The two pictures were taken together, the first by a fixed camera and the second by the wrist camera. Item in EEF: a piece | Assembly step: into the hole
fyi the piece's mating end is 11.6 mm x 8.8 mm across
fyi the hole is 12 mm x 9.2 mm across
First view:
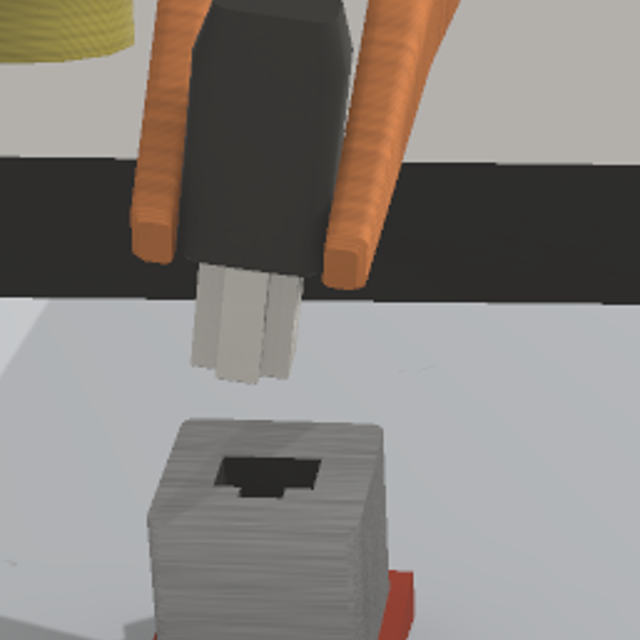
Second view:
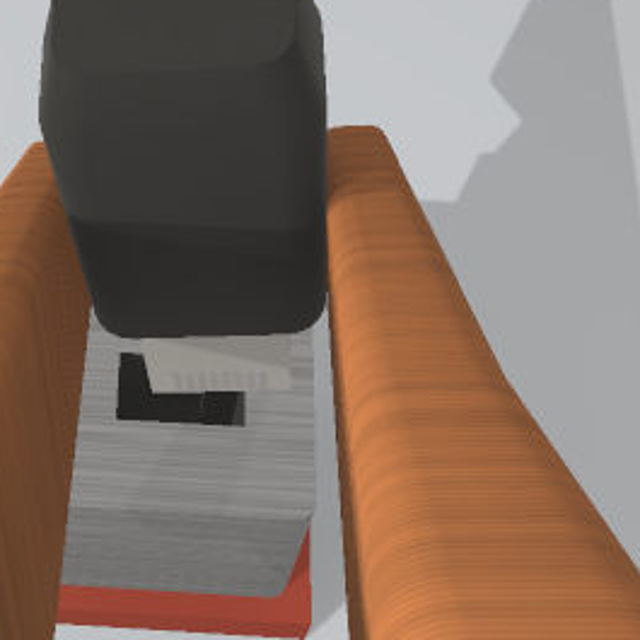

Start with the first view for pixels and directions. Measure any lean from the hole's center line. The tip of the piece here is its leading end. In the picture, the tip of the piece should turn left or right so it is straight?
right

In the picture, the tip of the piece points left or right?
left

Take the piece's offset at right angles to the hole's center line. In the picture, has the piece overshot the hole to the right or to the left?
It has overshot to the left.

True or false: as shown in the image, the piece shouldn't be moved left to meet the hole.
True

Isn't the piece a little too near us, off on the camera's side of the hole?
No

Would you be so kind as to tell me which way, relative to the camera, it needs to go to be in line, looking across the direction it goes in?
Toward the camera
